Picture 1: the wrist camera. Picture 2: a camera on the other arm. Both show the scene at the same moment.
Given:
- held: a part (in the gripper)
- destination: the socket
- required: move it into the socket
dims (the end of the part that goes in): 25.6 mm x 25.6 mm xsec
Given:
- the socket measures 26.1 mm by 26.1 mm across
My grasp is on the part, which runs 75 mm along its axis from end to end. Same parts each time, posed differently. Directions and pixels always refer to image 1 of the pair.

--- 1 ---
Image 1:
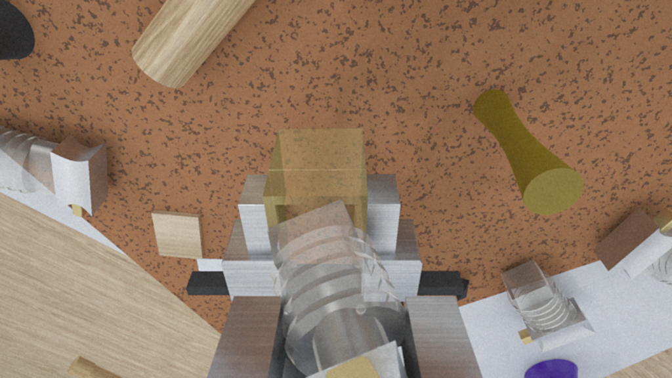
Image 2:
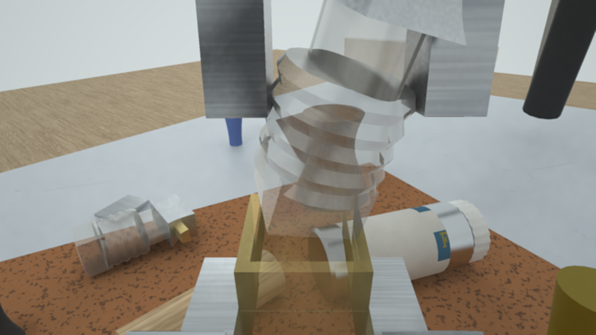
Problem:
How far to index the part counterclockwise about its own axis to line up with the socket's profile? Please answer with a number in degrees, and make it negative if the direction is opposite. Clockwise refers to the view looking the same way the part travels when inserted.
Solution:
-14
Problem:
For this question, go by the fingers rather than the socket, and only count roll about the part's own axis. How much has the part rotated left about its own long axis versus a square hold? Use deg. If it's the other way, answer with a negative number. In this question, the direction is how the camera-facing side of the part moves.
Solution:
14
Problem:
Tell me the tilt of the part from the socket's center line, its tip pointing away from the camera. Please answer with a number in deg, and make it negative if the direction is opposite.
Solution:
2
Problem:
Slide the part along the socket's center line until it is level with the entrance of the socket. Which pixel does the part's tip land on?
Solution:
(315, 227)

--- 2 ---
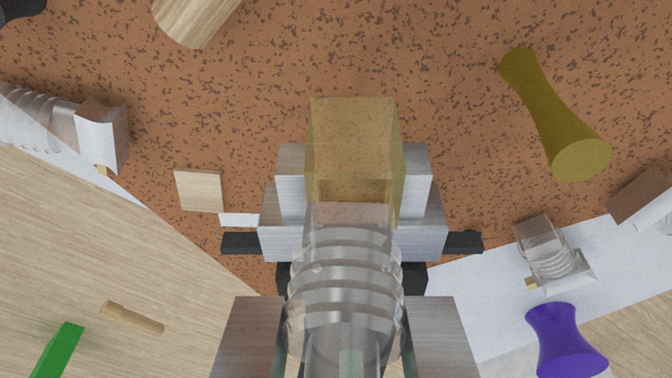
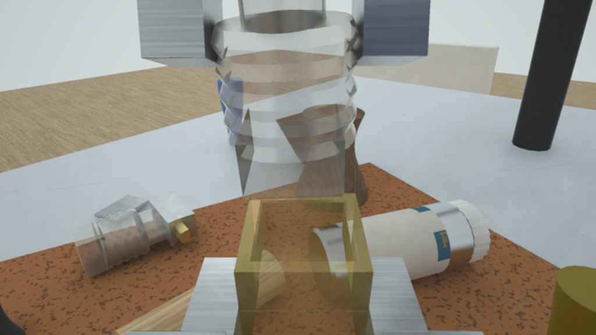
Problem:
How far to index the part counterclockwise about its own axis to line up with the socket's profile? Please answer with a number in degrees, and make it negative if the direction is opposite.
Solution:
0
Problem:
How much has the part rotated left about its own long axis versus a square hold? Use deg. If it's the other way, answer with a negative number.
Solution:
0
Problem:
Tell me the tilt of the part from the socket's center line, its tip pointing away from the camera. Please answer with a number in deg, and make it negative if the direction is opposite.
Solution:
0
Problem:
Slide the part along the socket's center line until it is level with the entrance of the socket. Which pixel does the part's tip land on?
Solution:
(347, 193)
